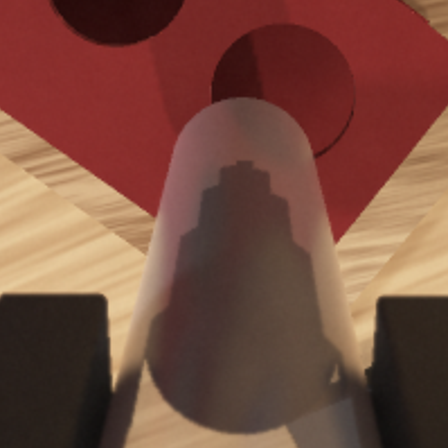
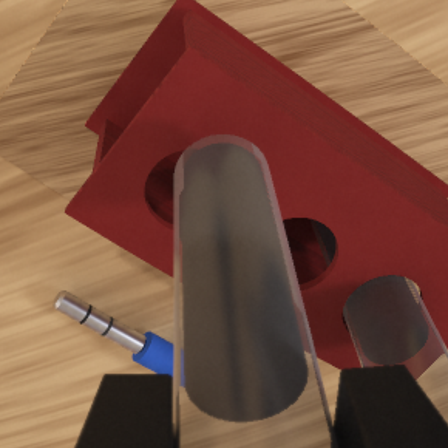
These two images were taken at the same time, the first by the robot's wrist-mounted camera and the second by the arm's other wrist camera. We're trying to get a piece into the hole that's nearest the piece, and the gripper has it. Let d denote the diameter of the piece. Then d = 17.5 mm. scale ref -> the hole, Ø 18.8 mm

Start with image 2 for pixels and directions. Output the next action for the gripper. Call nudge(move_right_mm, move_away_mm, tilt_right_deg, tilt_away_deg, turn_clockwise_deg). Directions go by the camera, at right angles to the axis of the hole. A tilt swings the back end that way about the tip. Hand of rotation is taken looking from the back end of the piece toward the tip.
nudge(-5.9, 6.7, 1, 0, 0)
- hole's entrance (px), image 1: (283, 95)
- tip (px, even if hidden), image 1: (242, 165)
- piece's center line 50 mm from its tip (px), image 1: (241, 324)
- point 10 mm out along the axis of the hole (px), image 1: (284, 111)
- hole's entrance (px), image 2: (192, 192)
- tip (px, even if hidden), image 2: (221, 175)
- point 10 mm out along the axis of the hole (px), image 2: (194, 218)
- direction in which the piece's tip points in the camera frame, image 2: [-0.02, -0.32, 0.95]
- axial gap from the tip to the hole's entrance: 7.4 mm
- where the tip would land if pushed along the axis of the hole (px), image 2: (218, 158)
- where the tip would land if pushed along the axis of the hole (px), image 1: (243, 151)
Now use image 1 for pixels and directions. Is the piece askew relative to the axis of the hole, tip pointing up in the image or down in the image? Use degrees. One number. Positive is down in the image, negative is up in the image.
0
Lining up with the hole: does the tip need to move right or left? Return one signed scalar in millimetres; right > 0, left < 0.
5.0
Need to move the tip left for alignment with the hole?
no
